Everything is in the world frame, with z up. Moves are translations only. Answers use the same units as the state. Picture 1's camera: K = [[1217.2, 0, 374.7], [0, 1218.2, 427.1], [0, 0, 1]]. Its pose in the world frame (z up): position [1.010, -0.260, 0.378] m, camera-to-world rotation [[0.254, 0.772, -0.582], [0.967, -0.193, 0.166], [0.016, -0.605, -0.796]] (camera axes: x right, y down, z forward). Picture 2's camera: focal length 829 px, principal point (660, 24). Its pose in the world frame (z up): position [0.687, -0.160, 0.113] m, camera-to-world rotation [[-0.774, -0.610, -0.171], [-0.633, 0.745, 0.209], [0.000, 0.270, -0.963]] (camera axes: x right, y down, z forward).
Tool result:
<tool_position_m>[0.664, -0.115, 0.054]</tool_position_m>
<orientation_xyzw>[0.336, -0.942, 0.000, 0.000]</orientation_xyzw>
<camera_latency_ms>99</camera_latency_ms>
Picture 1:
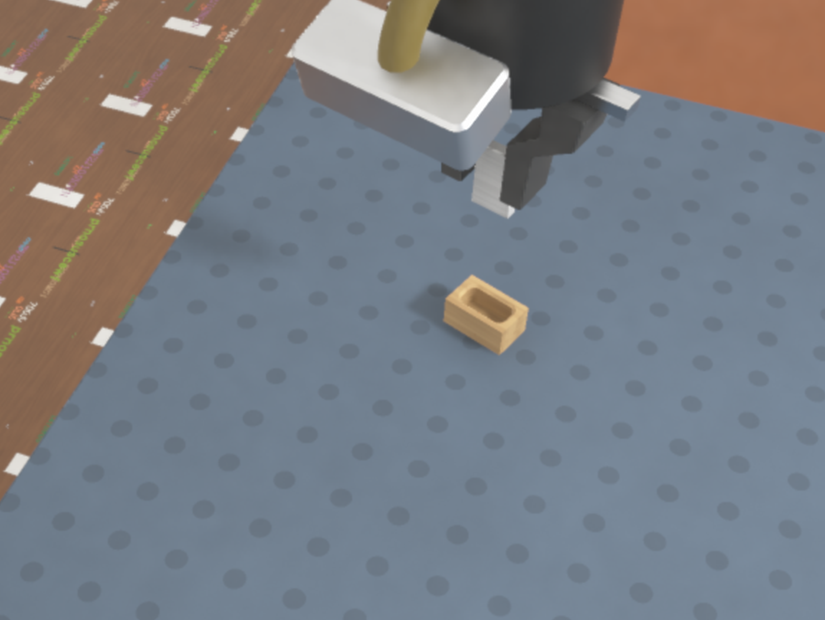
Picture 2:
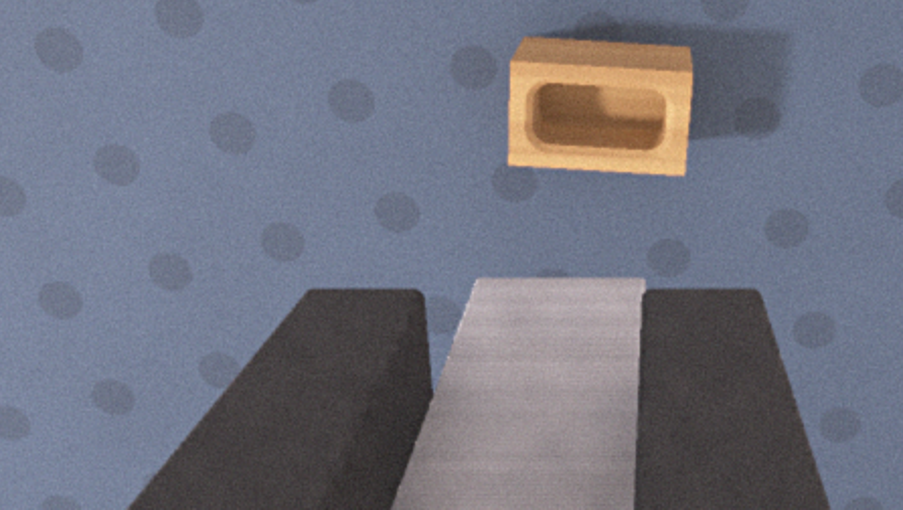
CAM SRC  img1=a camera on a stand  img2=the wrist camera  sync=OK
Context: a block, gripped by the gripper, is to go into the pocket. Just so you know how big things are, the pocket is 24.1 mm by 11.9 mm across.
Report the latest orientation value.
[0.336, -0.942, 0.000, 0.000]
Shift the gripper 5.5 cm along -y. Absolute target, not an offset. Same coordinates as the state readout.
[0.664, -0.170, 0.054]
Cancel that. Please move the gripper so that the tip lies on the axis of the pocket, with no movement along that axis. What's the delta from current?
[-0.003, 0.004, 0.000]
